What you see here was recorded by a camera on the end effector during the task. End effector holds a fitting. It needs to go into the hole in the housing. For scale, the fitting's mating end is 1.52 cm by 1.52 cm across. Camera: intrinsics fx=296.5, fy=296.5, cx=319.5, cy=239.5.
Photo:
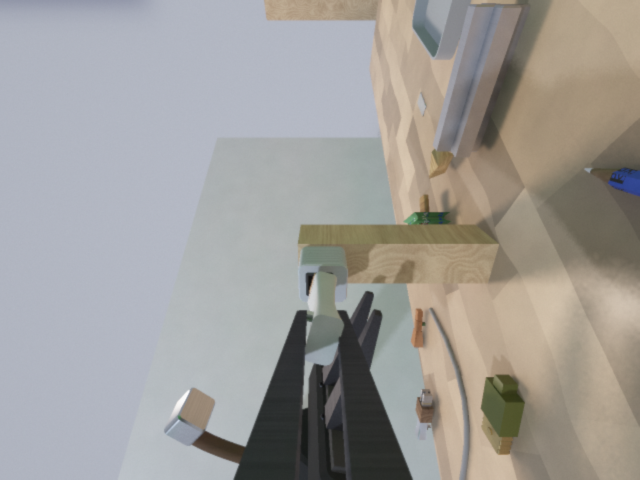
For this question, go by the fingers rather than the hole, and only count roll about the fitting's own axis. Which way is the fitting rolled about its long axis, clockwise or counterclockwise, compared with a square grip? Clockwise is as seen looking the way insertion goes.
Clockwise
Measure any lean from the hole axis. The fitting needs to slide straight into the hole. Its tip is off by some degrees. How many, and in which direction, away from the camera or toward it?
11 degrees, away from the camera.
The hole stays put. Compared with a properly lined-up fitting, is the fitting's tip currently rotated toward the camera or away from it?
The tip is rotated 11° away from the camera.
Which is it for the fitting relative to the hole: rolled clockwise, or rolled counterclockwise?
Clockwise
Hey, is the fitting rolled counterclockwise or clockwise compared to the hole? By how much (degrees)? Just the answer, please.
Clockwise, 15 deg
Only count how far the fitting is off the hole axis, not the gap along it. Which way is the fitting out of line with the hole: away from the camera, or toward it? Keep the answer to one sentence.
It is out of line toward the camera.
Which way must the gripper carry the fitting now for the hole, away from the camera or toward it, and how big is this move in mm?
Away from the camera, 4 mm.
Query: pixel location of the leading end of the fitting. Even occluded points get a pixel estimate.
(322, 283)
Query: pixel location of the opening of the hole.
(319, 285)
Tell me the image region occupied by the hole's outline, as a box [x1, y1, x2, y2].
[308, 276, 330, 293]
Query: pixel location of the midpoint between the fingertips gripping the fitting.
(321, 313)
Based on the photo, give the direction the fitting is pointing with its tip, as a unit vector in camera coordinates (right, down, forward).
[0.00, -0.26, 0.97]
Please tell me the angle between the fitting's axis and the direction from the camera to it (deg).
23 deg
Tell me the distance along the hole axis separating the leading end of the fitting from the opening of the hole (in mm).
4 mm
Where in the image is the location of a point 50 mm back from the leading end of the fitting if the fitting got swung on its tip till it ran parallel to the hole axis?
(322, 332)
